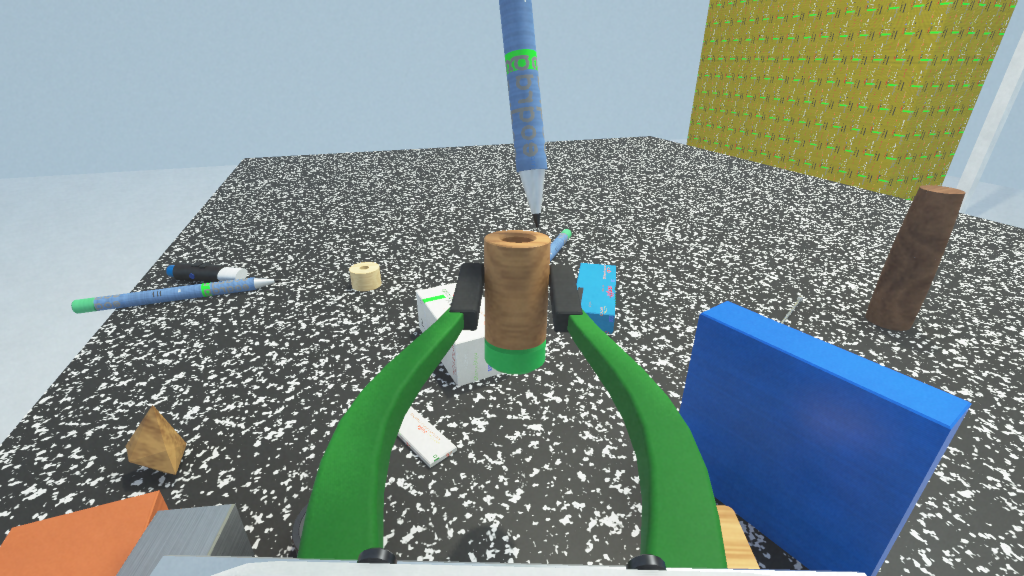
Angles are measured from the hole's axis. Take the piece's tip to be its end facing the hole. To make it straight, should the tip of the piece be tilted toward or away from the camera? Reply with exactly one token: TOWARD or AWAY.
AWAY

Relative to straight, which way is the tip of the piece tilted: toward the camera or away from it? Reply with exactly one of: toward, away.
toward

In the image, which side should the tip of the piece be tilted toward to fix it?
Left

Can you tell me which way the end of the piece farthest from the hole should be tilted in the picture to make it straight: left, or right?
Right

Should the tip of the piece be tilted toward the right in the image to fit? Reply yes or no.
no

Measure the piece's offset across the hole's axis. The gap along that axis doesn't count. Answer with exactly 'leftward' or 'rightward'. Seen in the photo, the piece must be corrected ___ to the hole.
leftward

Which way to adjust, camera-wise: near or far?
Near.

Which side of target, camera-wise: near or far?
Far.
